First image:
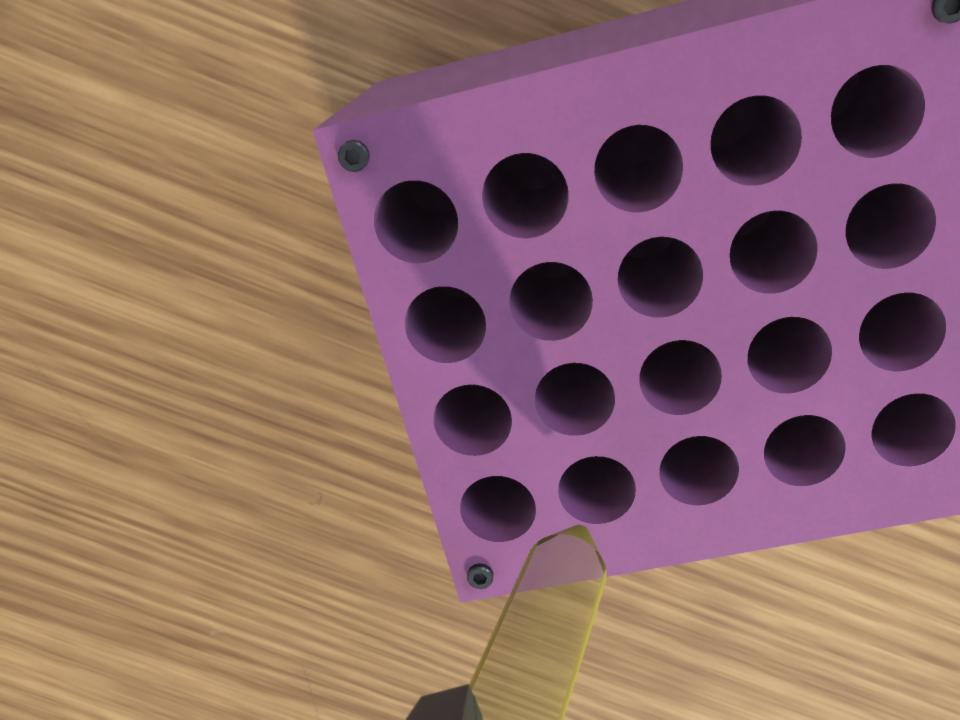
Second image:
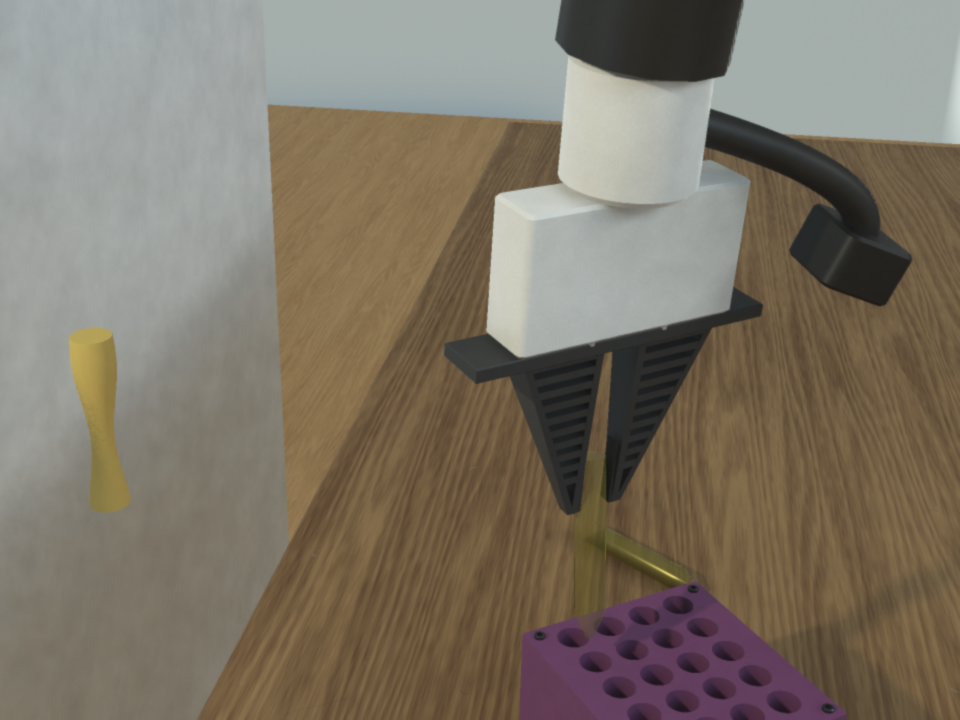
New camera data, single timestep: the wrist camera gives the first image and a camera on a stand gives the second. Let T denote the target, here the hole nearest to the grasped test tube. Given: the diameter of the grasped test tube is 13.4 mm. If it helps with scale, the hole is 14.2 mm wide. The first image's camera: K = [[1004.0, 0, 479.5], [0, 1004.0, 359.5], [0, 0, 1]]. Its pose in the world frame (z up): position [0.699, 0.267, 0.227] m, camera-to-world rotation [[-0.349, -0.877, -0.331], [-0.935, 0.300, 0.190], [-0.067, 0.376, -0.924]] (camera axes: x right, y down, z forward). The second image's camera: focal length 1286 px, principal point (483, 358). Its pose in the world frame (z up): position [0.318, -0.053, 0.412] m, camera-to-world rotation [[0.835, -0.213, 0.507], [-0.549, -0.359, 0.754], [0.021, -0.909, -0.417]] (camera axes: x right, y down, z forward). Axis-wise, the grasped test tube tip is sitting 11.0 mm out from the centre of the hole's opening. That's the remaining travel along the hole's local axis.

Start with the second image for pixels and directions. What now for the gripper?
Swing the grasped test tube's back end 4° right and 12° toward the camera, pivoting on its leading end. Move the grasped test tube 3 mm right and 2 mm toward the camera. Then push it straight in.
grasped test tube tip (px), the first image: (580, 533)
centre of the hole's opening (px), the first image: (596, 490)
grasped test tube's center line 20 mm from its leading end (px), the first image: (555, 597)
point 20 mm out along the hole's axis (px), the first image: (601, 550)
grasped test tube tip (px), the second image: (589, 636)
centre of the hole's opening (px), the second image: (595, 661)
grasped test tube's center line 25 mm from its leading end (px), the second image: (589, 581)
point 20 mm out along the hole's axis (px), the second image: (598, 623)
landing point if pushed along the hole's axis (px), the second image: (588, 657)
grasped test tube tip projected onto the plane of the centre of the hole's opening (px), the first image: (578, 501)
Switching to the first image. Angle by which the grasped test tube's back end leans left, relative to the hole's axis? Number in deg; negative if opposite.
12
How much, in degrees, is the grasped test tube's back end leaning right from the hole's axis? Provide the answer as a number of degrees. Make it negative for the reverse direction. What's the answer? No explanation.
-12
